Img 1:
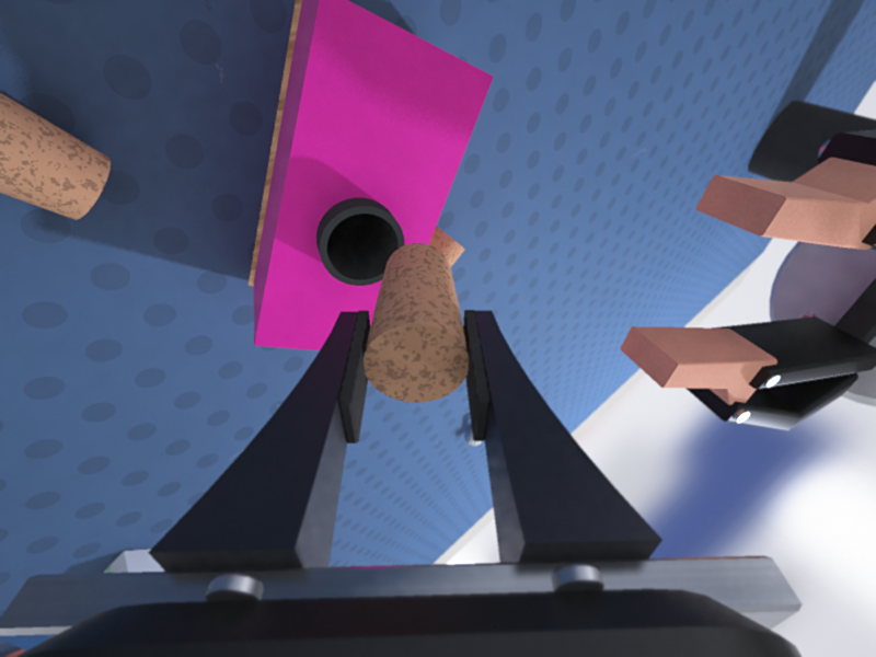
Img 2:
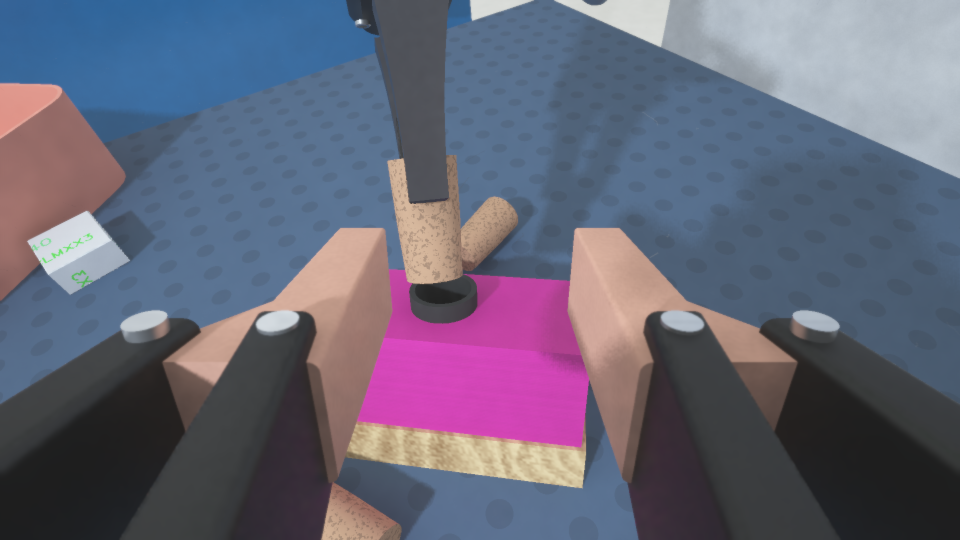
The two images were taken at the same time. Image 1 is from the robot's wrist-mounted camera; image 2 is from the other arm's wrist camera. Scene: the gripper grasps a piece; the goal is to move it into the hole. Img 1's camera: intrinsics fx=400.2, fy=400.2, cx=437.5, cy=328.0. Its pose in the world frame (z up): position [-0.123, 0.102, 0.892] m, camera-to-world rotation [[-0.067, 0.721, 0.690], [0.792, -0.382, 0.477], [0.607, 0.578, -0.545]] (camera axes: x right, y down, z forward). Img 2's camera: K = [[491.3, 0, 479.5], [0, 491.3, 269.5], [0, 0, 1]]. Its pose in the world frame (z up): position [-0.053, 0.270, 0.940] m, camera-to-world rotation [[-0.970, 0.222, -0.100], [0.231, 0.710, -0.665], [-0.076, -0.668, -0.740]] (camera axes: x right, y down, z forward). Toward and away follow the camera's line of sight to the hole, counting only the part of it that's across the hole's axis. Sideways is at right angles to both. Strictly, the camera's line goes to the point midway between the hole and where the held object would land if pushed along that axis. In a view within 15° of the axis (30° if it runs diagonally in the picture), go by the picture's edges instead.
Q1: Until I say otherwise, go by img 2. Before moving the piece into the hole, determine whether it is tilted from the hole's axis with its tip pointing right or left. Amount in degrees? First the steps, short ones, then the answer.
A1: Tip at (434, 277)
20 mm back along its center line: (428, 218)
If it were straight, that would be at (430, 222)
The difference has a component of 1.9 px left
At about 3.11 px/mm, that's 1.9 / 3.11 = 0.6 mm
Its rear end leans asin(0.6 / 20) = 2° that way, so its tip points right
Answer: Right, 2°
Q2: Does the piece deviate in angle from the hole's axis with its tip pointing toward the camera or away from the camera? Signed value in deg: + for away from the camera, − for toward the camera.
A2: -19
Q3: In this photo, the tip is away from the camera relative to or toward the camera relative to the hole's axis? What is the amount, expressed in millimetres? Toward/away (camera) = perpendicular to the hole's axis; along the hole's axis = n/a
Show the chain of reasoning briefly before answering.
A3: Img 2: tip at (434, 277), hole at (443, 288)
Img 1: tip at (418, 273), hole at (363, 248)
Let g be the gap along the axis, d the offset away from img 2's camera, and s the offset to the right in img 2
s ≈ -2.6 mm
In img 2 it looks 3.9 mm out along the axis: 0.85 g + 0.52 d = 3.9
In img 1 it looks 10.9 mm across the axis (right is positive): -0.91 d + 0.41 s = 10.9
Solving: g = 12.6 mm, d = -13.1 mm
Answer: Toward, 13.1 mm
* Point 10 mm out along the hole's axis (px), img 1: (371, 263)
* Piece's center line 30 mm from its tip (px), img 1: (417, 338)
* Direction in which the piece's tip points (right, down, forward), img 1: [-0.03, -0.61, 0.79]
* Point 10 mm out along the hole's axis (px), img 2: (441, 264)
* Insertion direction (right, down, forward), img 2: [0.02, 0.87, 0.49]
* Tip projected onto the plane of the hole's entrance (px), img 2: (437, 308)
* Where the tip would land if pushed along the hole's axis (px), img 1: (405, 253)
